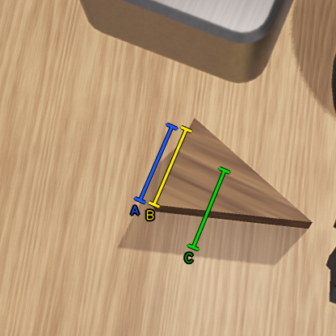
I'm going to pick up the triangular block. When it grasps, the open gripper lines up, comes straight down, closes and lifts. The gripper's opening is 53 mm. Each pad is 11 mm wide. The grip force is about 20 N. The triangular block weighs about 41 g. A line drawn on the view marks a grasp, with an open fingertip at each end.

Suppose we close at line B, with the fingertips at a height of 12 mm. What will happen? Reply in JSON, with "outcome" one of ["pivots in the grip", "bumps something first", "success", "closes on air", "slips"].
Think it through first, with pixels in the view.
Open fingertips: (154, 204) and (186, 129)
Way in: a finger hits the triangular block at (152, 202).
Answer: {"outcome": "bumps something first"}
